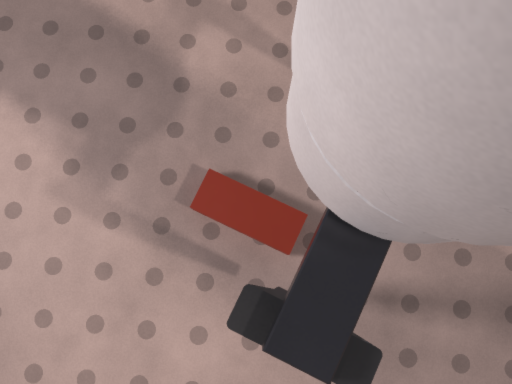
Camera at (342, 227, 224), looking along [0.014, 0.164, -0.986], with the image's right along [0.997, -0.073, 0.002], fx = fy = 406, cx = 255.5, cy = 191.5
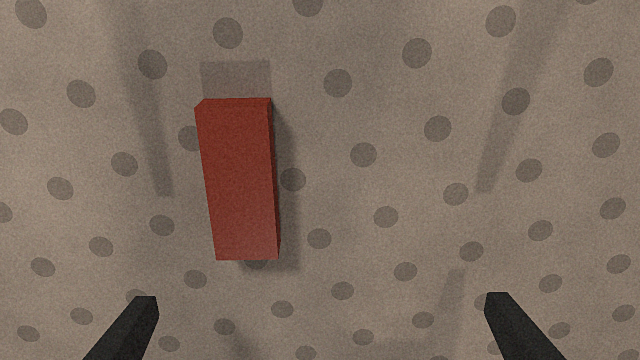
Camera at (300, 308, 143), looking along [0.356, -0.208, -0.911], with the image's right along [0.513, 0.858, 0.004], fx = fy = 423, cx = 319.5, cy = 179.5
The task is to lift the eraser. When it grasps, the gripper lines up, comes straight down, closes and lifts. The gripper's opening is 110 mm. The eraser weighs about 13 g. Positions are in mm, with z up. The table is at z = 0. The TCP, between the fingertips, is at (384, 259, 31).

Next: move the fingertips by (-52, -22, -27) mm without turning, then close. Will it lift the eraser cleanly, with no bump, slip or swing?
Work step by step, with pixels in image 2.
Open fingertips: (43, 183) and (348, 179)
Their height above the table: 4 mm
Way in: clear.
The fingers overlap it by 8 mm from their tips.
Width at the pads: 22 mm
Once gripped, the pads press on it head-on.
Weight: about 13 g
Center of mass: (242, 182), 1 mm horizontally from the middle of where it's gripped
The pads can hold that.
Answer: Yes.

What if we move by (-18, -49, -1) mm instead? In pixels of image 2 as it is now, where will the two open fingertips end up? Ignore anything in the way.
(14, 328) and (331, 324)

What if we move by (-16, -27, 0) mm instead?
(65, 306) and (392, 303)
